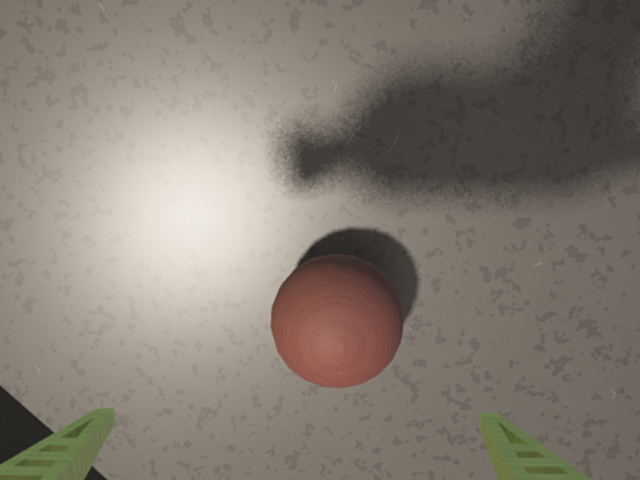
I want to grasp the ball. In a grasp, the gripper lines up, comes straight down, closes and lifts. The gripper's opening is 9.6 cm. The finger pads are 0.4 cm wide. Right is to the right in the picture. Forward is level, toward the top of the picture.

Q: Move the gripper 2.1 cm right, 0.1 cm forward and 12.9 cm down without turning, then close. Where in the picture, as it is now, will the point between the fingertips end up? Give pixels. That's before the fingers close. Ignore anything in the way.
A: (358, 270)

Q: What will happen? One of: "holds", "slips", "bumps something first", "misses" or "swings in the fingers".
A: slips

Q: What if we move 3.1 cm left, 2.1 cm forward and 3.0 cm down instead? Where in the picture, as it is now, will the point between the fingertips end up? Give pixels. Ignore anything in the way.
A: (200, 302)

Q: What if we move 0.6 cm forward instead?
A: (295, 398)

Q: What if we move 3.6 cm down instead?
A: (303, 358)

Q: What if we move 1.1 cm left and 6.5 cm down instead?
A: (276, 323)

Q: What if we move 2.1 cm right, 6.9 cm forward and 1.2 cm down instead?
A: (381, 148)

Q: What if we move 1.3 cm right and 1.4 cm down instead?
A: (346, 391)
